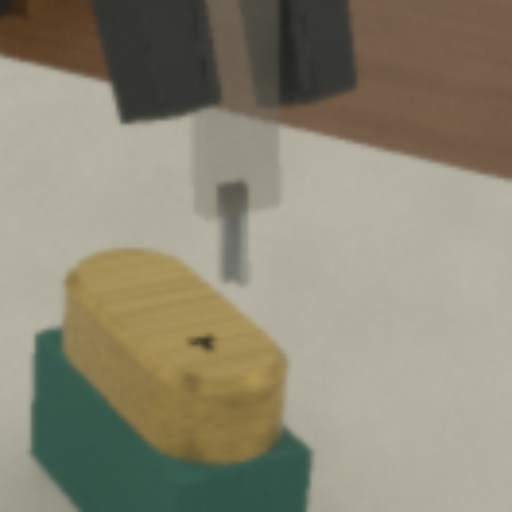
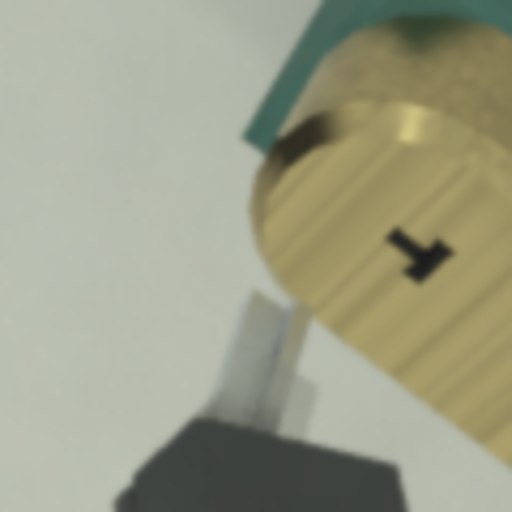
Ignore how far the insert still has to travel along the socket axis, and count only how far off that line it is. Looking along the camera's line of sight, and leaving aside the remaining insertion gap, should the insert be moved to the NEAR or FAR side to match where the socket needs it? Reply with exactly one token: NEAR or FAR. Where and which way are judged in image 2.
FAR
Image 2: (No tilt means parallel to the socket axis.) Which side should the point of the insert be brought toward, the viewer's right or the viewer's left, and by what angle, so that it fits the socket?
The viewer's right, 7°
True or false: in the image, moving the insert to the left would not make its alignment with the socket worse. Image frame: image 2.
False
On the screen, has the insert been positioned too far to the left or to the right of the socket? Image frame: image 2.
It has been positioned too far to the left.
